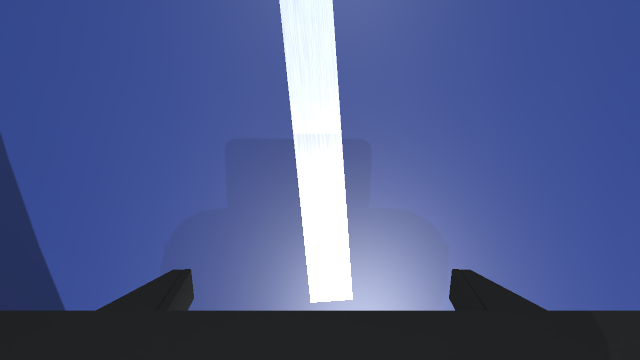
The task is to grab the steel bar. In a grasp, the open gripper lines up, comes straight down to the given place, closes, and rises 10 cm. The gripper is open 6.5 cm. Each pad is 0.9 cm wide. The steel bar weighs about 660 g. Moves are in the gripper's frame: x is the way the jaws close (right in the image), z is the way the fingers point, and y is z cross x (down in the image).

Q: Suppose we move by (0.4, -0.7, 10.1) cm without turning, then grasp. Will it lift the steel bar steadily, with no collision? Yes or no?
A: Yes

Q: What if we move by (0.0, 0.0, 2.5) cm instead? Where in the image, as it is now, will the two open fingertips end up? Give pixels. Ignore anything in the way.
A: (217, 241) and (425, 241)

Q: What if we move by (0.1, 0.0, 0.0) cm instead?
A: (196, 283) and (452, 283)

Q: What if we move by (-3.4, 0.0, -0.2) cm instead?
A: (55, 287) and (315, 287)

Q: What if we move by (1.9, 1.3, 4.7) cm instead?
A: (285, 245) and (458, 244)

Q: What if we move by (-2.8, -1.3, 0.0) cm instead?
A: (73, 235) and (339, 235)

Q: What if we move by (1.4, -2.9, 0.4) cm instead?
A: (243, 167) and (512, 167)

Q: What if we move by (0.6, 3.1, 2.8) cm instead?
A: (243, 318) and (432, 318)

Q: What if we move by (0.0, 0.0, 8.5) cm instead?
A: (250, 182) and (392, 182)
